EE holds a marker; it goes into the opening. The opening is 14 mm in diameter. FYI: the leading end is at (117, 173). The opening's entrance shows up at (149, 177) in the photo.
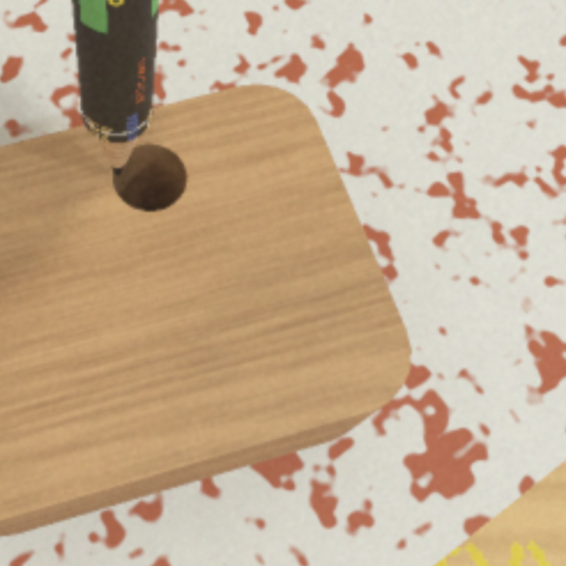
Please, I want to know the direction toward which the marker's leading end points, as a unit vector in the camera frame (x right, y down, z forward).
[0.01, 0.39, 0.92]
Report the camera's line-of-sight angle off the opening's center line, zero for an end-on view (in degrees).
26°
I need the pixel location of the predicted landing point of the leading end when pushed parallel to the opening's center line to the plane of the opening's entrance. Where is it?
(117, 179)
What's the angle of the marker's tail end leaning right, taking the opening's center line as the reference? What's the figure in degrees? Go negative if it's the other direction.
0
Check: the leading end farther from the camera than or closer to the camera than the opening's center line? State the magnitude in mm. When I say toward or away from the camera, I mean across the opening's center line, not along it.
Closer, 1 mm
